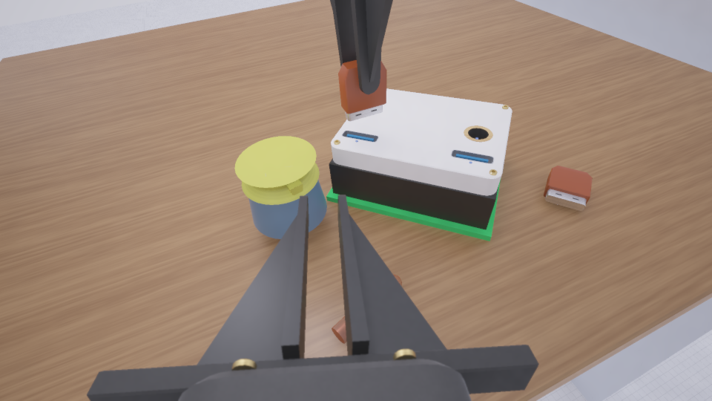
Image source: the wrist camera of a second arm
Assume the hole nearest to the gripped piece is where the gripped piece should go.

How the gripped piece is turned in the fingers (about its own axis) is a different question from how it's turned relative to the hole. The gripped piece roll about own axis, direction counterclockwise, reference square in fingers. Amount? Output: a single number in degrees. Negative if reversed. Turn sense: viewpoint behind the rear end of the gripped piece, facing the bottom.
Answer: -13.4
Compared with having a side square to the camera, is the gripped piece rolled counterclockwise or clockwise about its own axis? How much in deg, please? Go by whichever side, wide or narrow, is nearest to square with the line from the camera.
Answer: counterclockwise, 22.4 deg
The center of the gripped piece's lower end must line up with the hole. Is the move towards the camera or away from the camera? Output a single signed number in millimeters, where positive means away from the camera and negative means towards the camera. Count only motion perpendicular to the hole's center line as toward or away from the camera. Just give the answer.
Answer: 1.8
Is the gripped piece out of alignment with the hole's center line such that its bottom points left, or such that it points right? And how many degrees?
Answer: 0.0 deg
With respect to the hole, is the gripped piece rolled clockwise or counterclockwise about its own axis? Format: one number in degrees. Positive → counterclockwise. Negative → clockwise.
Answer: 44.5
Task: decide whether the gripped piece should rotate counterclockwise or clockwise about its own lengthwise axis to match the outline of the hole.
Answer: clockwise
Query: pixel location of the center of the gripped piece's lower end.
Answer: x=364, y=114
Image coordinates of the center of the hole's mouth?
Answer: x=360, y=136
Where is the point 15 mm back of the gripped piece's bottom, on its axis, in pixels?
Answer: x=363, y=94
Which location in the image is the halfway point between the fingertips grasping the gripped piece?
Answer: x=361, y=87
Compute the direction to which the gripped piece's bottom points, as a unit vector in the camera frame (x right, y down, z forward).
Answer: [0.06, 0.70, 0.71]
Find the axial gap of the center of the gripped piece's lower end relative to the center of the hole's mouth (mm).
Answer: 19.1 mm
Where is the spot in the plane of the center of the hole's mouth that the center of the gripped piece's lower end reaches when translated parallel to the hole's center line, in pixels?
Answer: x=365, y=137
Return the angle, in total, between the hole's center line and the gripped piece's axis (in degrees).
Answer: 0.0 deg
